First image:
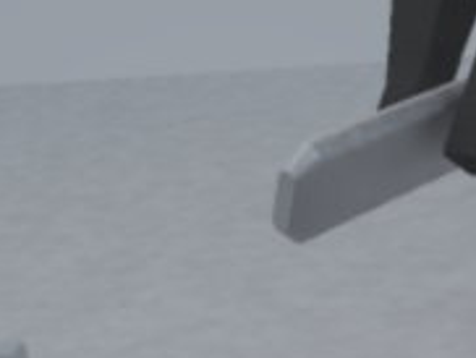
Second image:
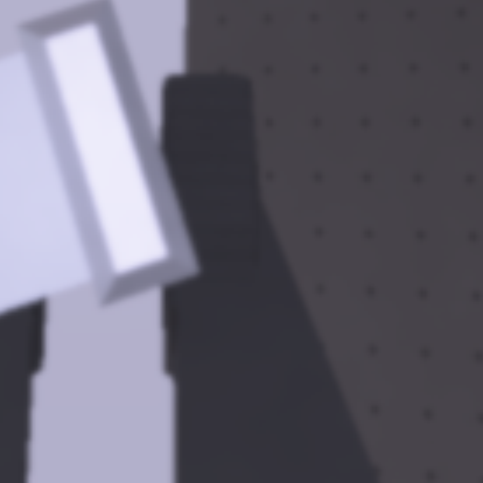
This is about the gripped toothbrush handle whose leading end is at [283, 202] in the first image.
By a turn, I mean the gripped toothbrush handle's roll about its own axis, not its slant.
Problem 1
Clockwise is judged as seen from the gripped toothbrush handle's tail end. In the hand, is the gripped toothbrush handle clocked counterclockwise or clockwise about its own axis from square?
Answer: Counterclockwise

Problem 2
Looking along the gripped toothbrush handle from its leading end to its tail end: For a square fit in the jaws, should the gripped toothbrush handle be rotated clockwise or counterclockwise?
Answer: Counterclockwise

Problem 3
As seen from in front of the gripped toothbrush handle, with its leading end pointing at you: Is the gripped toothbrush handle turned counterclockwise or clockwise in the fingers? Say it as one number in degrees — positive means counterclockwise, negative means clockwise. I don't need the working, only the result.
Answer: -19

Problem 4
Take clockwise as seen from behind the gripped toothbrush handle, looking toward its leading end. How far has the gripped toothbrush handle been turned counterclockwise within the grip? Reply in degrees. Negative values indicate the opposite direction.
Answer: +19
